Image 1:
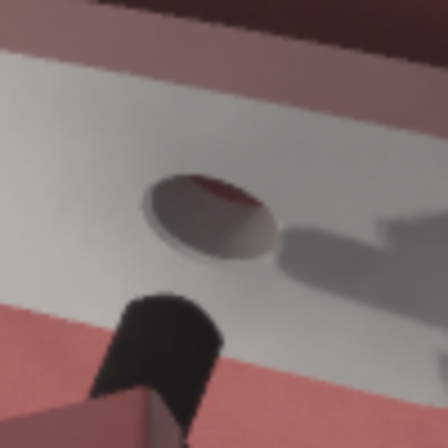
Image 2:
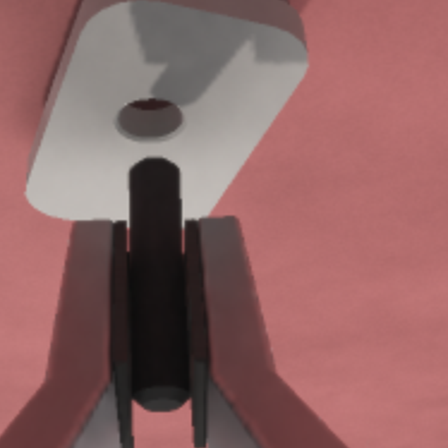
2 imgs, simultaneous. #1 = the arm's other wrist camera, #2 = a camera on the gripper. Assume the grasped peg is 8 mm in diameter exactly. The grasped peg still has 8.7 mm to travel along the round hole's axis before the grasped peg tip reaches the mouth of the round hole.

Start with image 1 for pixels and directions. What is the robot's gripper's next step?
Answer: It's lined up and straight, so guide it straight in.
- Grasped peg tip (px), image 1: (178, 315)
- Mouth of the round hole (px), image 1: (212, 224)
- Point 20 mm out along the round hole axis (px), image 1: (126, 435)
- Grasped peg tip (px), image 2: (154, 166)
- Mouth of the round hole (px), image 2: (150, 121)
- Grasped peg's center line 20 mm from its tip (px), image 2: (157, 281)
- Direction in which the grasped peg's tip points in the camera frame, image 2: [-0.08, -0.86, 0.50]
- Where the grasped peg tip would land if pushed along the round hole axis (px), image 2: (153, 121)
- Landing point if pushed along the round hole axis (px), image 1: (214, 227)
